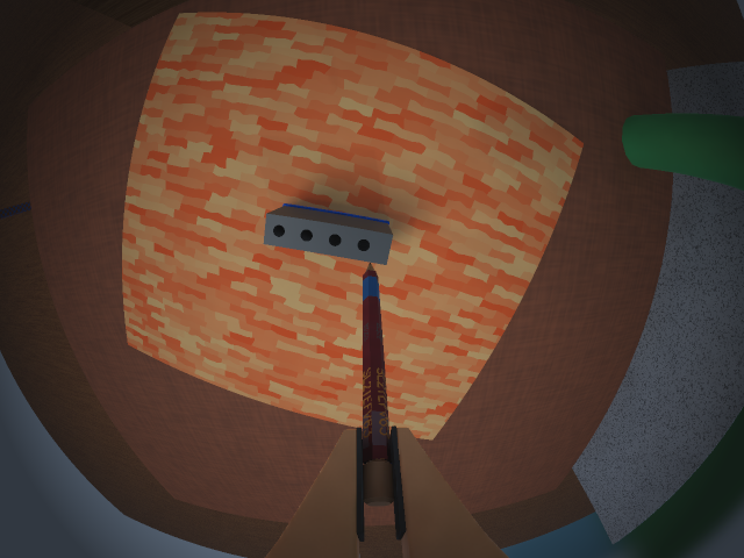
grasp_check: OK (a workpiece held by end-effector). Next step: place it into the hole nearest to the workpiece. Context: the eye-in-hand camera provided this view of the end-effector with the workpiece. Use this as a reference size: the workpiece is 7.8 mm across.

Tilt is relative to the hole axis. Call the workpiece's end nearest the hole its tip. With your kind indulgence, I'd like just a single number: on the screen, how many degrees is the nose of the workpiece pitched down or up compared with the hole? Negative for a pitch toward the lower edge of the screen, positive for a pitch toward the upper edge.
+12°
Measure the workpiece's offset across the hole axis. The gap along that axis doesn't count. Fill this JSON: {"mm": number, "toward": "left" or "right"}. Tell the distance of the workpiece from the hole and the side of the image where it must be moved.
{"mm": 3.5, "toward": "left"}
